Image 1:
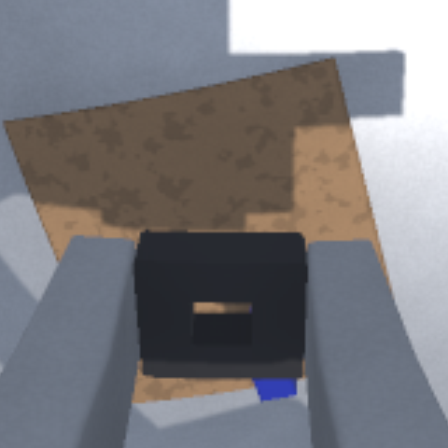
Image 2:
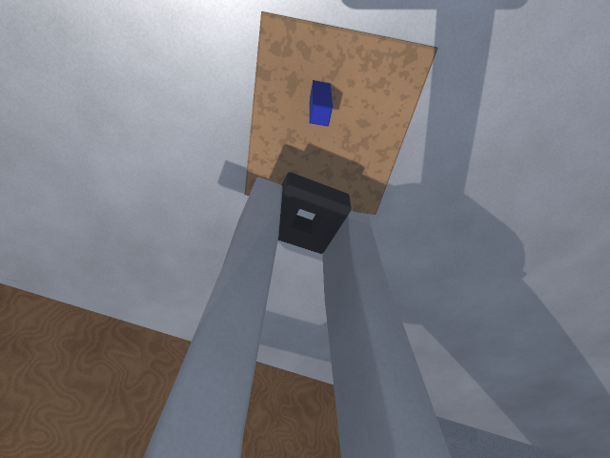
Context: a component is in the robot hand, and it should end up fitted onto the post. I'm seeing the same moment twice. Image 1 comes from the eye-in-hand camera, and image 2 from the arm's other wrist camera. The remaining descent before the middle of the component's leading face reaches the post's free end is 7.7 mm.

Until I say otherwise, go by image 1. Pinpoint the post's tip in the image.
(275, 388)
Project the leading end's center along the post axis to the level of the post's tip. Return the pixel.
(223, 261)
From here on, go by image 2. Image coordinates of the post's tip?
(320, 116)
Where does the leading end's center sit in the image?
(306, 207)
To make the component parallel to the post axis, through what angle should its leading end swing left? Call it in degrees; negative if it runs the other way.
-1
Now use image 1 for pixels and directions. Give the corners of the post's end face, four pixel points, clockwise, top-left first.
(255, 381), (287, 375), (294, 395), (262, 401)
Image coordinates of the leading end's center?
(222, 291)
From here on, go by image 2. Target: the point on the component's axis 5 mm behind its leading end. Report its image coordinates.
(306, 216)
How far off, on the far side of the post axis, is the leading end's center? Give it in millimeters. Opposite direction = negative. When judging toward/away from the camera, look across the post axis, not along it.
30
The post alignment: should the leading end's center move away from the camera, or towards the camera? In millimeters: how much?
towards, 30 mm
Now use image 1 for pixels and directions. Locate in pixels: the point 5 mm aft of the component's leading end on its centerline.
(221, 313)
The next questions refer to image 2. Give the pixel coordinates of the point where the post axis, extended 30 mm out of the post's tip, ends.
(322, 167)
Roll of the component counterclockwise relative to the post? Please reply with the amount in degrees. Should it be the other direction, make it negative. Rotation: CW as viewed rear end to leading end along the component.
-14
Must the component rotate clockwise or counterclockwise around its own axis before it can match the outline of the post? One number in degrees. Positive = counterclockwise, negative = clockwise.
14
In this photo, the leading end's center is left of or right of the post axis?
left
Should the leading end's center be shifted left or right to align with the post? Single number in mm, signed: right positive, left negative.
5
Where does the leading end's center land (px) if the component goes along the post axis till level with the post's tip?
(306, 194)
